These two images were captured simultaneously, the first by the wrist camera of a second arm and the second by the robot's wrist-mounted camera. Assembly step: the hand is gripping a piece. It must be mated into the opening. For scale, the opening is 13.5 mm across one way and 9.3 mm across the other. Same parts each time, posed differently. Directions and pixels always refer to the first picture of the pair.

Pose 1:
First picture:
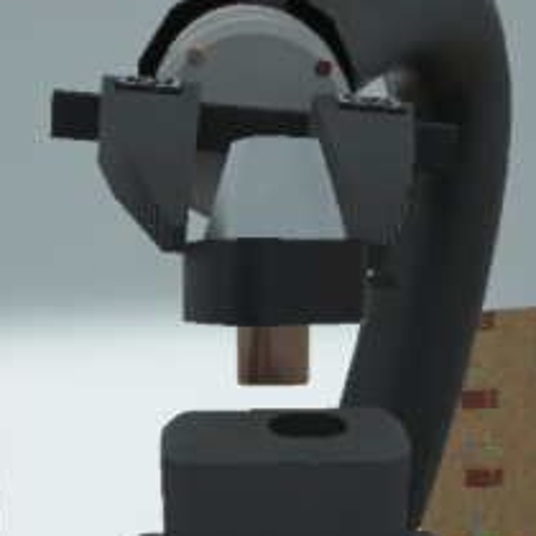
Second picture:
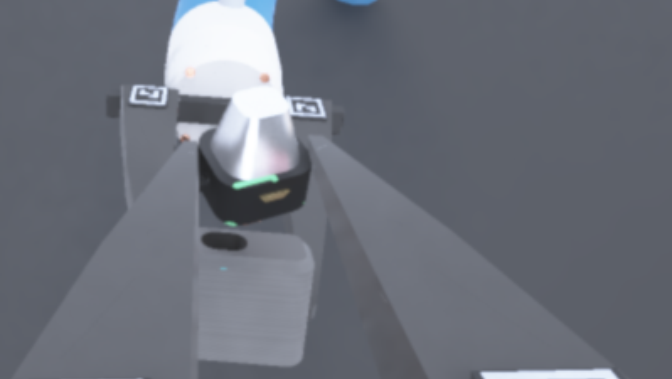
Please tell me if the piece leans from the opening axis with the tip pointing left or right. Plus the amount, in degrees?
0°

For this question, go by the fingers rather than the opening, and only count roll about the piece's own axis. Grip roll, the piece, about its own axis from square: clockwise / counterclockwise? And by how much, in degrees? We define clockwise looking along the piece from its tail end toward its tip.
Counterclockwise, 21°

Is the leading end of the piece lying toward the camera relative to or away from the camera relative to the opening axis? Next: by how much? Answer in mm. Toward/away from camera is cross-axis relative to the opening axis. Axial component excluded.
Toward, 1.9 mm

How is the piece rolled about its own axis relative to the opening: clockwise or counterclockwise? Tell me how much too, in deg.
Counterclockwise, 23°
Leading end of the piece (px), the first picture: [273, 384]

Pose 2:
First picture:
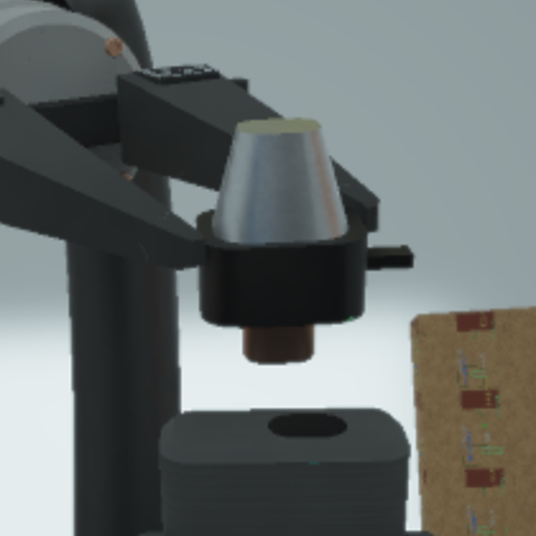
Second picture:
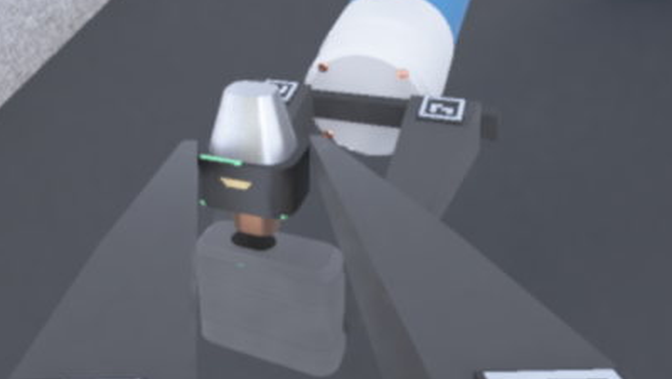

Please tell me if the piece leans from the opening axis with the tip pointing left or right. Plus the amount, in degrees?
0°

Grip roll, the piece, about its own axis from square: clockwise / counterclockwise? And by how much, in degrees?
Clockwise, 25°

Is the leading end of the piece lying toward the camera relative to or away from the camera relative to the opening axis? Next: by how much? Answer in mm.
Away, 7.3 mm

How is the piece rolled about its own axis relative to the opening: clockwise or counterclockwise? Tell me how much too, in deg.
Counterclockwise, 2°
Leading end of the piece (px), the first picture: [278, 355]

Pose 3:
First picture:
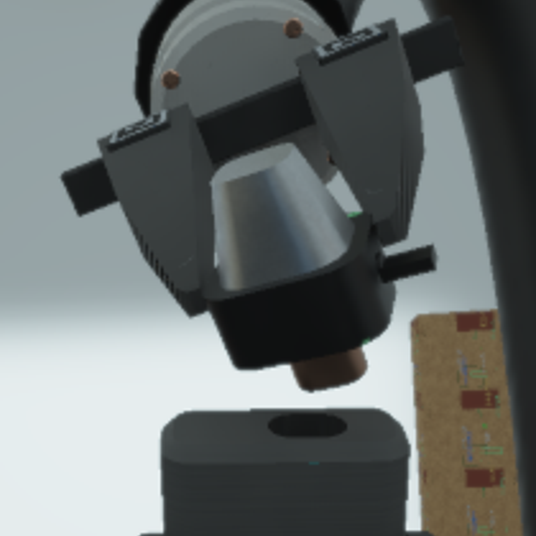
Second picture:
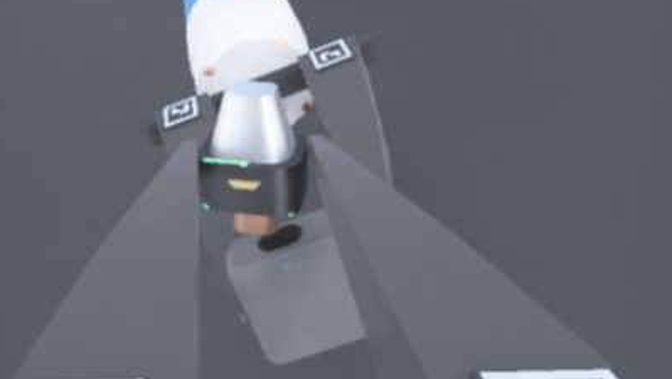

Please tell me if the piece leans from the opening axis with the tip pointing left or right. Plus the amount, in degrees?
Right, 19°

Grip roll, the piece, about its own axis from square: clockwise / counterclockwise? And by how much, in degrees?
Clockwise, 16°

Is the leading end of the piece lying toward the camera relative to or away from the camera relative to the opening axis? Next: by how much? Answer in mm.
Away, 3.2 mm

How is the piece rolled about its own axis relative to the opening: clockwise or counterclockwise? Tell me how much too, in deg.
Clockwise, 16°
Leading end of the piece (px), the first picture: [333, 377]

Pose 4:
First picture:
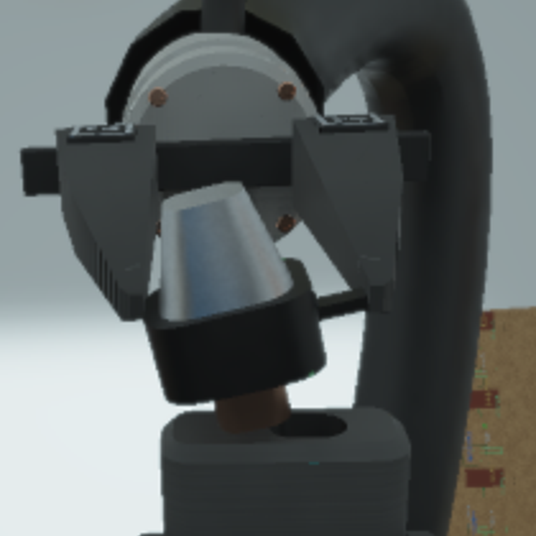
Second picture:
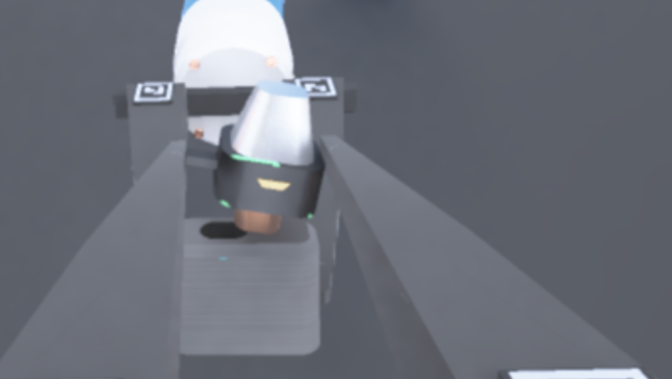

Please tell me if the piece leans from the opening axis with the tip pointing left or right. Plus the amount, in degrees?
Right, 12°

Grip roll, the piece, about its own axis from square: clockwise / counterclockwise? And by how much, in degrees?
0°

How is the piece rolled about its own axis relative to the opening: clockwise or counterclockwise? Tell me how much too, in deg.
Counterclockwise, 2°
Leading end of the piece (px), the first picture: [255, 419]

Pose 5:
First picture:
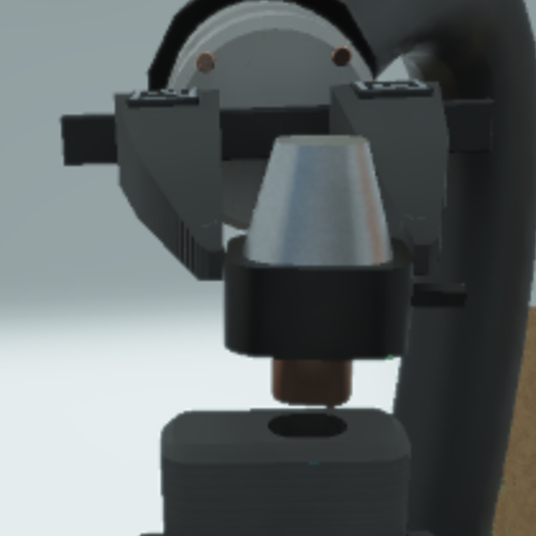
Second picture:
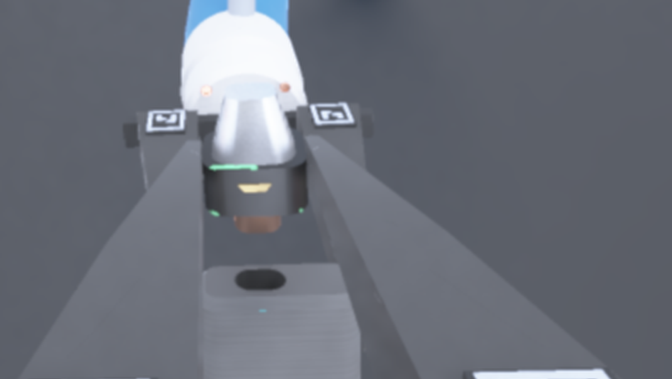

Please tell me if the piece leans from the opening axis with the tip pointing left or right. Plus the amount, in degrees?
Left, 1°

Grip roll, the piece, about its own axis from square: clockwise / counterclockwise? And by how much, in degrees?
Clockwise, 4°

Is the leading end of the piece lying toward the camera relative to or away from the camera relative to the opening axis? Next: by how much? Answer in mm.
Toward, 10.3 mm

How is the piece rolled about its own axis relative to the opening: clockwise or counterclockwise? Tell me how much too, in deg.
Clockwise, 4°
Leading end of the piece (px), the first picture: [310, 397]

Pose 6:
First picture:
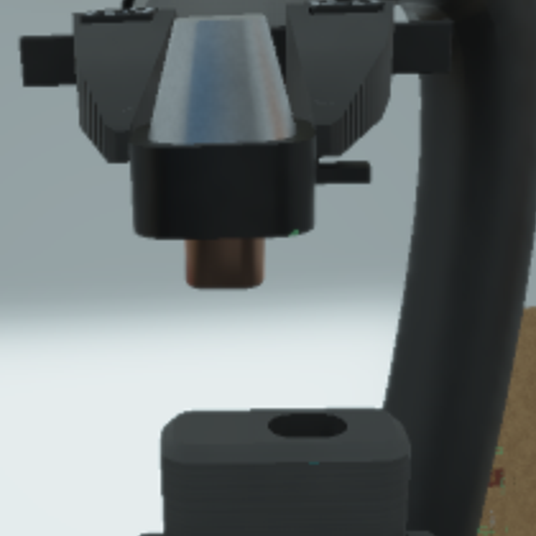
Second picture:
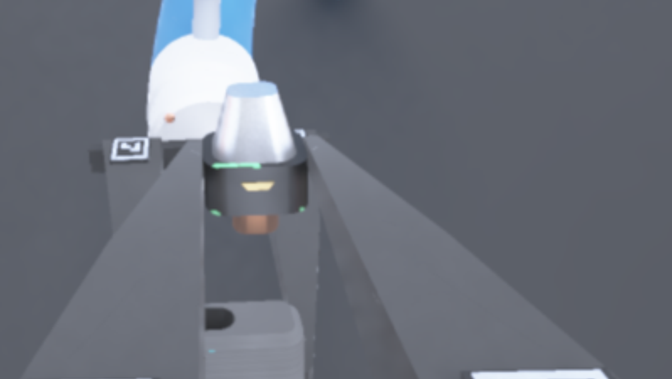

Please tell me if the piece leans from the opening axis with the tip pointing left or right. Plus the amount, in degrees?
0°

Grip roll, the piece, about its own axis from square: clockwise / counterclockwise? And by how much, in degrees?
0°

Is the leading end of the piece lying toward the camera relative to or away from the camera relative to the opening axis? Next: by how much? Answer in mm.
Toward, 3.4 mm

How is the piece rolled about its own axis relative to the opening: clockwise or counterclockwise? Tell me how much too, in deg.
Clockwise, 2°
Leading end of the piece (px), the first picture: [225, 282]
